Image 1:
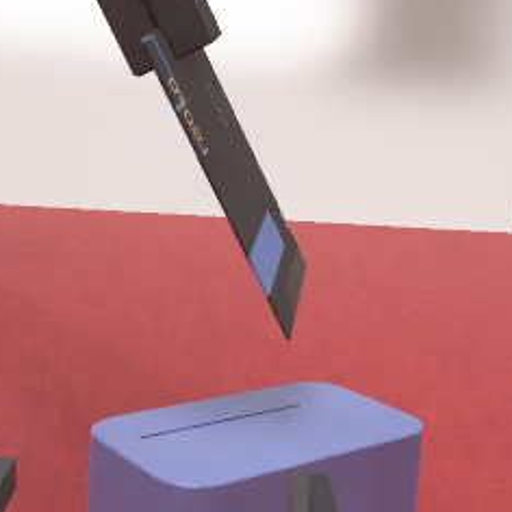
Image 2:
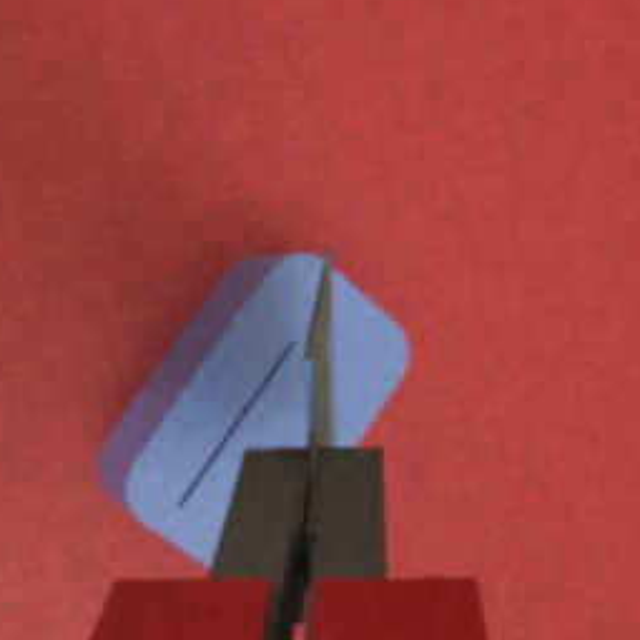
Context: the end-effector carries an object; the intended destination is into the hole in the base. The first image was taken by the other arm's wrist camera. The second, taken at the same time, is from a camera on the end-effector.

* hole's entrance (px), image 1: (225, 420)
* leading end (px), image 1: (298, 299)
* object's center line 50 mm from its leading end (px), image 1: (223, 145)
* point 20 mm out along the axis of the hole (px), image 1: (230, 349)
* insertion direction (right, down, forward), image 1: [-0.07, 0.99, 0.11]
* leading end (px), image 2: (331, 351)
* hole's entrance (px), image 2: (237, 423)
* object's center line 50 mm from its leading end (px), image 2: (322, 427)
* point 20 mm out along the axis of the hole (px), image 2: (263, 433)
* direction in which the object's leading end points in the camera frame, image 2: [-0.01, -0.38, 0.92]
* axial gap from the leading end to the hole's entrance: 31.3 mm
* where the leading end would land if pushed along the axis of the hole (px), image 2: (283, 345)
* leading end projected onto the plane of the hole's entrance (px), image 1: (290, 404)

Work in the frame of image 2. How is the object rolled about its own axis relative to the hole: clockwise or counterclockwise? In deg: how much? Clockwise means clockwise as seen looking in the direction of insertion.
counterclockwise, 42°

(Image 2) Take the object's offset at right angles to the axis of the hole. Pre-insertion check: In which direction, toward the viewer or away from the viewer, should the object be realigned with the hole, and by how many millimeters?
Toward the viewer, 7.8 mm

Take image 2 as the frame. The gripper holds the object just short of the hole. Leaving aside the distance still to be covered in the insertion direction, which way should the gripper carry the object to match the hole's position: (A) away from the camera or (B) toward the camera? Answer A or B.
B

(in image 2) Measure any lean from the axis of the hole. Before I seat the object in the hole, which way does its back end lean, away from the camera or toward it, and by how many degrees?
Toward the camera, by 23 degrees.

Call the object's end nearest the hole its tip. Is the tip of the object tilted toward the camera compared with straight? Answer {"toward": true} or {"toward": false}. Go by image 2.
{"toward": false}

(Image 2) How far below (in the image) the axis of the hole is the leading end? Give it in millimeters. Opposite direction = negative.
-23.6

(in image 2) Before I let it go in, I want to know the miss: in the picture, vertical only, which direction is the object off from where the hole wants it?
Up

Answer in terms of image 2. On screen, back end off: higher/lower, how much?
Lower, 20°

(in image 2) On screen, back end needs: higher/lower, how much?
Higher, 20°

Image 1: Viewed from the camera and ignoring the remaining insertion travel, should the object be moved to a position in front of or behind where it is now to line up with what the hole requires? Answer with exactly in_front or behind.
in_front

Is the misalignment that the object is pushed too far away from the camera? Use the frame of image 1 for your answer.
Yes
